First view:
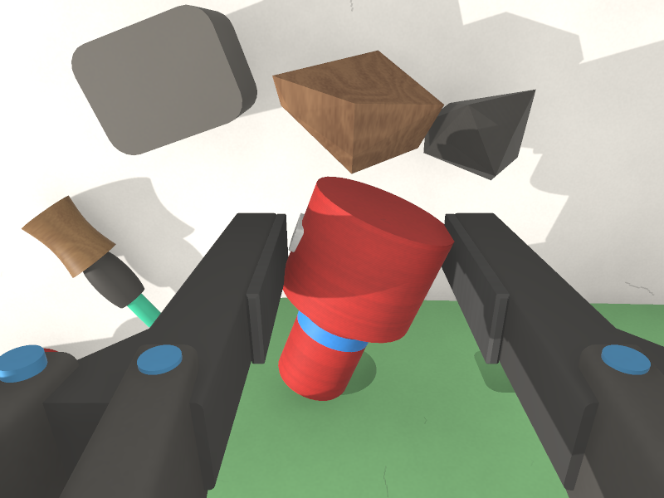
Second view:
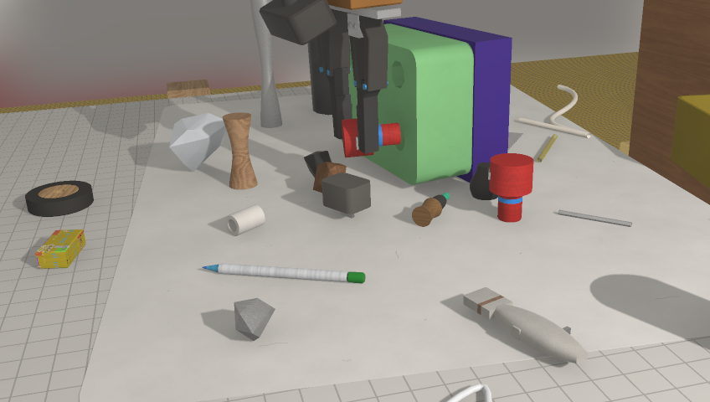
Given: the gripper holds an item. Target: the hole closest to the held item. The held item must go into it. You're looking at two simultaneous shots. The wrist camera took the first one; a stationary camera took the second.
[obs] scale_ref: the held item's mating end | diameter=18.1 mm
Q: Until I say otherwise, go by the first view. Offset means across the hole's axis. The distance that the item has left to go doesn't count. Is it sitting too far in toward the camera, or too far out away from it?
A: Too far in toward the camera
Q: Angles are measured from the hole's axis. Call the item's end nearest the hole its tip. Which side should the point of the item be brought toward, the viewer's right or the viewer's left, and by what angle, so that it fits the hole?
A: The viewer's right, 20°
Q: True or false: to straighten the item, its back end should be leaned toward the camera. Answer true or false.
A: true
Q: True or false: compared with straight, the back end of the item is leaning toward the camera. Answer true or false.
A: false
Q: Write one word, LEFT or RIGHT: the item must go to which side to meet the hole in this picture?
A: RIGHT
